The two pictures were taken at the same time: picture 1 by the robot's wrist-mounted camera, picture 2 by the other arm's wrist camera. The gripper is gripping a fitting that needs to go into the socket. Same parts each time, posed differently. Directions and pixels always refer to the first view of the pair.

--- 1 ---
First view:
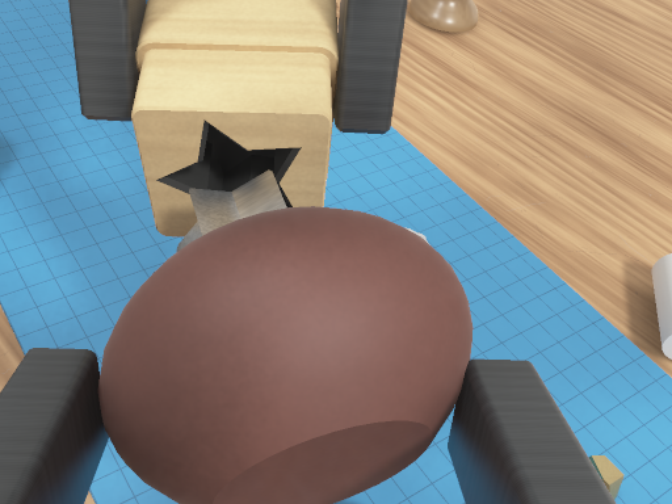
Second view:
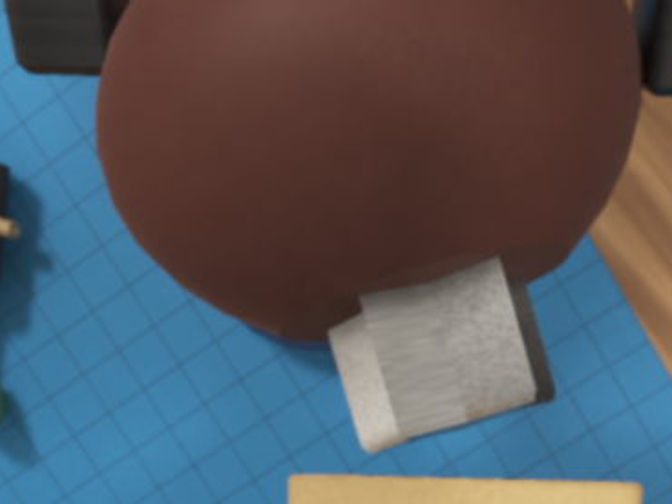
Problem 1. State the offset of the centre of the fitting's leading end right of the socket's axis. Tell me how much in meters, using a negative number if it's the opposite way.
0.0004

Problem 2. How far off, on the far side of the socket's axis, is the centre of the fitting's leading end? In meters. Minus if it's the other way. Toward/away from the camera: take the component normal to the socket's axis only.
0.0028

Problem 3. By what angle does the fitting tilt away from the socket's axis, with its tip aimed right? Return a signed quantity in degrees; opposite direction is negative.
-18

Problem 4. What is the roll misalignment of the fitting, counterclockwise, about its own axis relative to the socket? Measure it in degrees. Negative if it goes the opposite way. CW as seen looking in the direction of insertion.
21

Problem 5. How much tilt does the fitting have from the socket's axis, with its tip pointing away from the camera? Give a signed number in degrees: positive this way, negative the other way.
2

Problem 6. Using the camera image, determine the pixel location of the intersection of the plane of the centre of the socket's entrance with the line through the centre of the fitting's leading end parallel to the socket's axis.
(236, 193)

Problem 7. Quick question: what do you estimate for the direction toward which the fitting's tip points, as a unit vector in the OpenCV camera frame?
[-0.28, -0.81, 0.51]

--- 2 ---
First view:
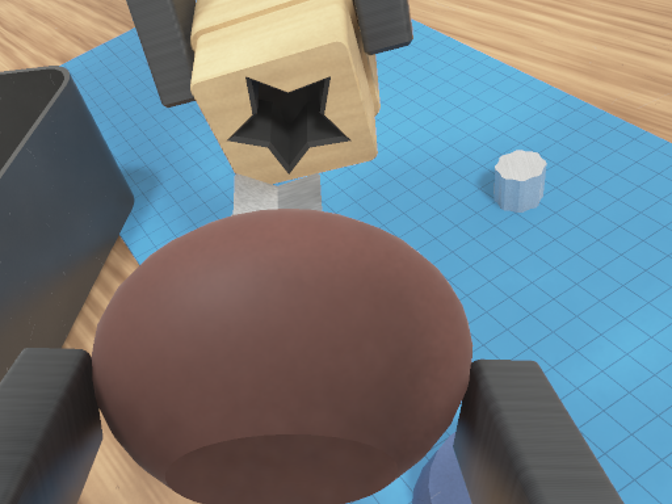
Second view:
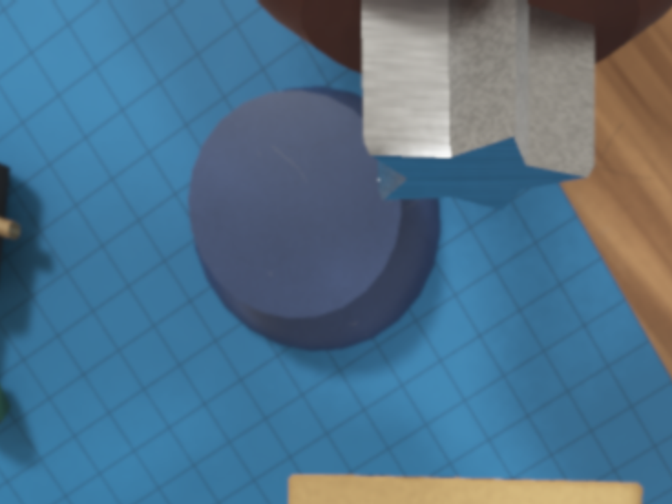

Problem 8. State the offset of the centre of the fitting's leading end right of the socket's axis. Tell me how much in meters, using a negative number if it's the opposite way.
-0.0017

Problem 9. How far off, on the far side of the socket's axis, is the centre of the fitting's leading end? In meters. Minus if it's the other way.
-0.0049

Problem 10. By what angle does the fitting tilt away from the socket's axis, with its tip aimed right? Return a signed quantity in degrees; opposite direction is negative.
-2

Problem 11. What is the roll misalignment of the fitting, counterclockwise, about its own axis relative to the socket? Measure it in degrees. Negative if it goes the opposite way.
-1

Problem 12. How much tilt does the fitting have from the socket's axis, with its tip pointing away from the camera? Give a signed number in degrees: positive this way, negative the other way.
1

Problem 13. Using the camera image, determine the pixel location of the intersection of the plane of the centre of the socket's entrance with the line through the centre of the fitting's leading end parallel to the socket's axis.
(281, 104)

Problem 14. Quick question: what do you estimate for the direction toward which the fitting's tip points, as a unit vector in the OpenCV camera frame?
[-0.01, -0.84, 0.54]
